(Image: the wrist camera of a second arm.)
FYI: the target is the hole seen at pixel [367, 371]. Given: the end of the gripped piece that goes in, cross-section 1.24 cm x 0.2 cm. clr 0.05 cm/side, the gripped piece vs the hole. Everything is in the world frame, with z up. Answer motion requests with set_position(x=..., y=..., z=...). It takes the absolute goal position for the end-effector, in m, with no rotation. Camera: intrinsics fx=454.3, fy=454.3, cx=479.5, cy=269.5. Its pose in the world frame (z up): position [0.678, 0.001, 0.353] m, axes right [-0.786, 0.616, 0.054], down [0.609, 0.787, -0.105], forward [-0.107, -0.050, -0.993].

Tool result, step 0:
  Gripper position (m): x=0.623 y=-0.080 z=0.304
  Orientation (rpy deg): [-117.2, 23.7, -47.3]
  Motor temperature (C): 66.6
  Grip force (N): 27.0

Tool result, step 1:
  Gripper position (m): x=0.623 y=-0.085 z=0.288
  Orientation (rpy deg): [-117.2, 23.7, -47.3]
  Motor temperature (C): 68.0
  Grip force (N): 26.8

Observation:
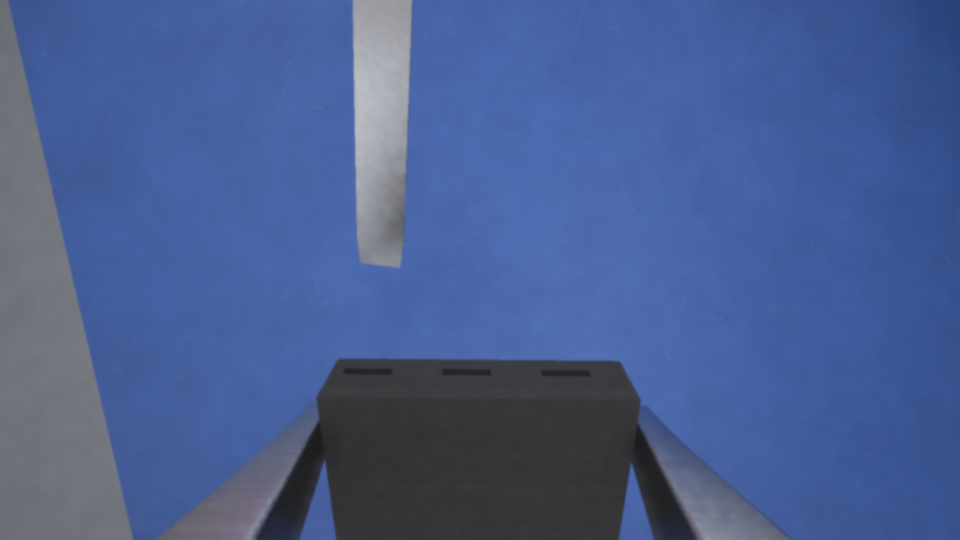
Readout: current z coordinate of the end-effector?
0.288
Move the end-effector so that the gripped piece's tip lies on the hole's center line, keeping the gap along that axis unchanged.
set_position(x=0.629, y=-0.083, z=0.299)
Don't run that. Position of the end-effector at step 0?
x=0.623 y=-0.080 z=0.304
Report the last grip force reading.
26.8 N
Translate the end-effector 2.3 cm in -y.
set_position(x=0.623, y=-0.108, z=0.288)
